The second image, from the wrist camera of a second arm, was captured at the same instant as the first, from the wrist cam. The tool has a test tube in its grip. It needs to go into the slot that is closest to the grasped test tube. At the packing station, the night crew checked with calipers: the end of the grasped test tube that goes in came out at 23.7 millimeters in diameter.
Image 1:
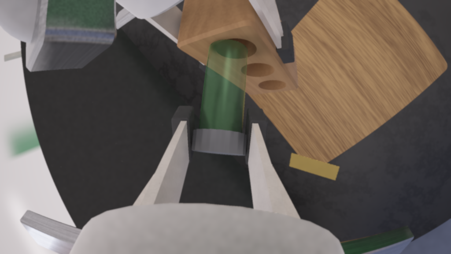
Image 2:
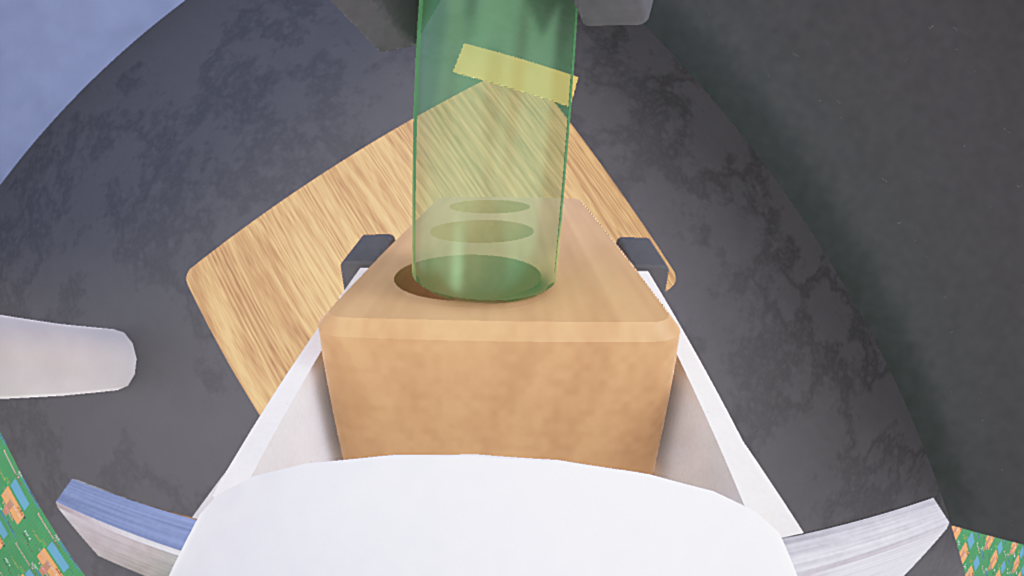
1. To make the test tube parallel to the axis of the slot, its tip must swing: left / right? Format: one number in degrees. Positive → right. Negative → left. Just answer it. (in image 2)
+3

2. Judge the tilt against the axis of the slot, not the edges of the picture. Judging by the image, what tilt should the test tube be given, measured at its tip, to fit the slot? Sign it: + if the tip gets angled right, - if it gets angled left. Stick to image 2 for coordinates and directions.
3°

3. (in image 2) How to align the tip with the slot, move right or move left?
left

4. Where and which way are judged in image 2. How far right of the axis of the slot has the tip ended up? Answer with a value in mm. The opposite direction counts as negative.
+2.8

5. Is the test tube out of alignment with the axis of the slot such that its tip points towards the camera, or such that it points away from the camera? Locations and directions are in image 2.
away

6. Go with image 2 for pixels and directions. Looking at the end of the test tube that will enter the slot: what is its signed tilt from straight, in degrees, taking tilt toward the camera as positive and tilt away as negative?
-2°

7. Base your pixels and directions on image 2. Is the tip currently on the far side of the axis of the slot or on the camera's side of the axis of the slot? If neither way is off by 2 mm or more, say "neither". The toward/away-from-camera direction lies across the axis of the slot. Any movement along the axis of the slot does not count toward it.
camera's side

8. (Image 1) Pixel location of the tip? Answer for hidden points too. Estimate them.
[228, 48]

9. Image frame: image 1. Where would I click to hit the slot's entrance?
[236, 49]

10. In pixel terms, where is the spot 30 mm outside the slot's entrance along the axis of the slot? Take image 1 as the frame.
[235, 94]

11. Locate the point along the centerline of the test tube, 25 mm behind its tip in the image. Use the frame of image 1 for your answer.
[224, 86]

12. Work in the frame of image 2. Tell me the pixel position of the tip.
[484, 277]

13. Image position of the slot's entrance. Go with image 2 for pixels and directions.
[467, 274]

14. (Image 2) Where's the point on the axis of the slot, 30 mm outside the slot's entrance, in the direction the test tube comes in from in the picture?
[466, 98]

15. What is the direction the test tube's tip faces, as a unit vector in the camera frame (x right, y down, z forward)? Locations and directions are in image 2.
[-0.06, 0.93, 0.36]

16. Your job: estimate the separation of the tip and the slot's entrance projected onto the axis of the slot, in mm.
0.7

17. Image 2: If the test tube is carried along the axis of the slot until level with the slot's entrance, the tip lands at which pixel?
[484, 281]

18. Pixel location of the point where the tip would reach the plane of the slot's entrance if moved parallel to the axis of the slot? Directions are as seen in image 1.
[228, 47]
